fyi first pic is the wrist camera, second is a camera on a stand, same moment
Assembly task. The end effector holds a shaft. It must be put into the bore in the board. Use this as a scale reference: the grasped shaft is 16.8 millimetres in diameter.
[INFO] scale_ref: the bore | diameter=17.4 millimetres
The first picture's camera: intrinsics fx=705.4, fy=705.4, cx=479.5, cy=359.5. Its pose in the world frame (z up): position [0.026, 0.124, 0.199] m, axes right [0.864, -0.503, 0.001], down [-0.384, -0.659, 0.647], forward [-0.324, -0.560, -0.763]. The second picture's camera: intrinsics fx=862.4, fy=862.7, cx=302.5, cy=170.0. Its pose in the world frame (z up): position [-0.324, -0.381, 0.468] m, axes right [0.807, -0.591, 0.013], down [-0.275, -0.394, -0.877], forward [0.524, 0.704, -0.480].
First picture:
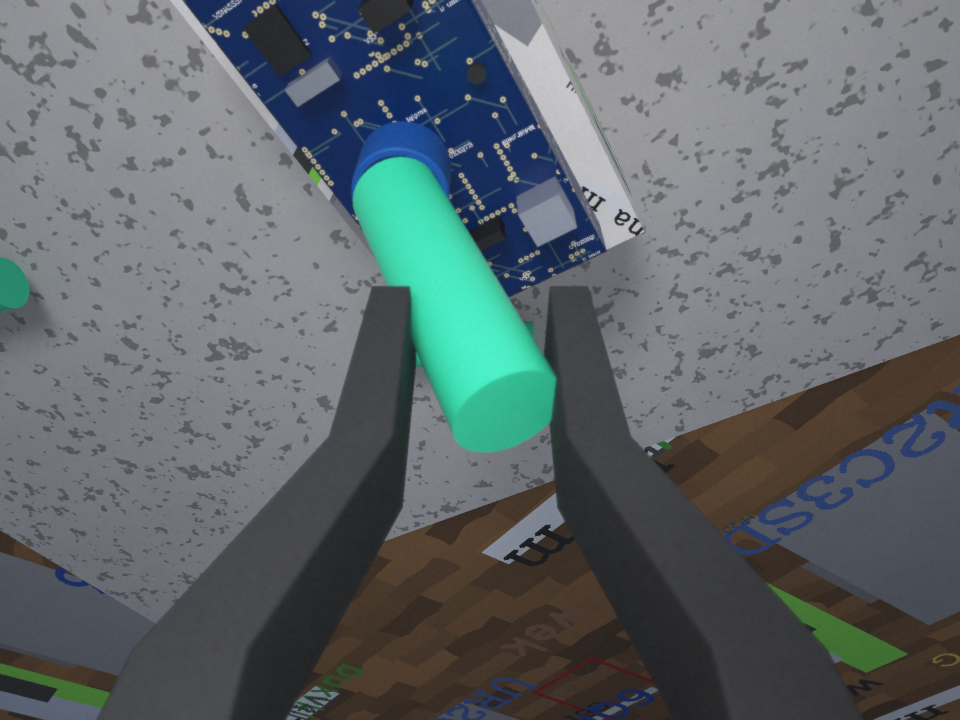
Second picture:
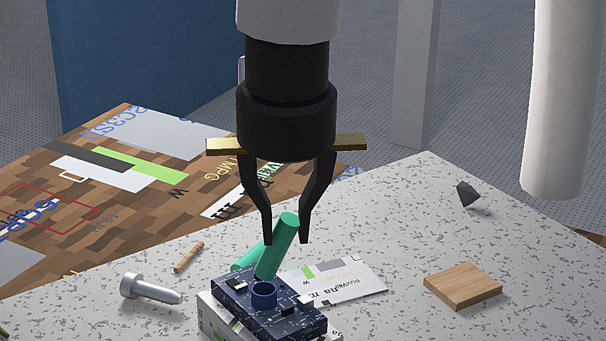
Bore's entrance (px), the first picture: (400, 195)
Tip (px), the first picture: (395, 197)
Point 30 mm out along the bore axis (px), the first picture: (385, 275)
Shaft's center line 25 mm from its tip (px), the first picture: (437, 276)
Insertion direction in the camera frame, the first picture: [0.00, -0.65, 0.76]
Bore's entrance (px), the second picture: (263, 288)
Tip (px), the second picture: (263, 273)
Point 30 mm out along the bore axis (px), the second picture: (263, 256)
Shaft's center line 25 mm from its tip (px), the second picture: (275, 250)
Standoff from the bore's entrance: 11 mm
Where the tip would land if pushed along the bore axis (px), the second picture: (264, 284)
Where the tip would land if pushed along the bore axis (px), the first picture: (400, 172)
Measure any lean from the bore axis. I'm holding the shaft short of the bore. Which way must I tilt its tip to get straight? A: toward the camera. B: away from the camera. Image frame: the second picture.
A
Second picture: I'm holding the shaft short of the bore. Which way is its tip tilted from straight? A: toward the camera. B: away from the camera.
B
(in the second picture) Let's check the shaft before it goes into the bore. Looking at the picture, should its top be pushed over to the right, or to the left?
Left
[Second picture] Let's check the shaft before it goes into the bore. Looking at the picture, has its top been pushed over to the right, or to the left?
Right
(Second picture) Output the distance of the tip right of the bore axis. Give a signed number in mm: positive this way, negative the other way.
0
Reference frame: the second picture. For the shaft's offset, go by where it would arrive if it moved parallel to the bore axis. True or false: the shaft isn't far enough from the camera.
False
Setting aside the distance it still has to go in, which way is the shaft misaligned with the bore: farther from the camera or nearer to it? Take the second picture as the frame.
Farther
